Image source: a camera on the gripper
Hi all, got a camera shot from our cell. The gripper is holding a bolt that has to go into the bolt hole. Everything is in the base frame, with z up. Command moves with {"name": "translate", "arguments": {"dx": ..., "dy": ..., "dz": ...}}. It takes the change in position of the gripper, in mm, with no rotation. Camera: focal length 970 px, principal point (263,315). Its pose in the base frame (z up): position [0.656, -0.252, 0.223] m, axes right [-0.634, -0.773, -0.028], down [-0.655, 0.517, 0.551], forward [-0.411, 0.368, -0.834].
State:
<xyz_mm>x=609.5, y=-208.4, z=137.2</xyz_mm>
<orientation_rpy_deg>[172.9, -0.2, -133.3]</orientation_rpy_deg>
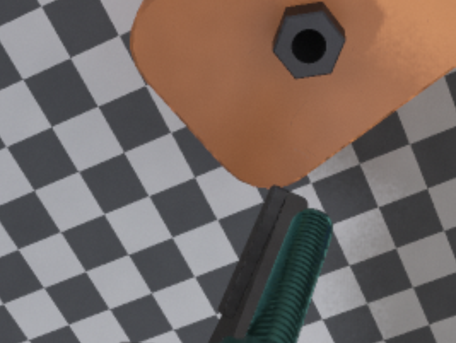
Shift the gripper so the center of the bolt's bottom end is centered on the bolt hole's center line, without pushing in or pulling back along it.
{"name": "translate", "arguments": {"dx": 4.7, "dy": -3.8, "dz": 0.0}}
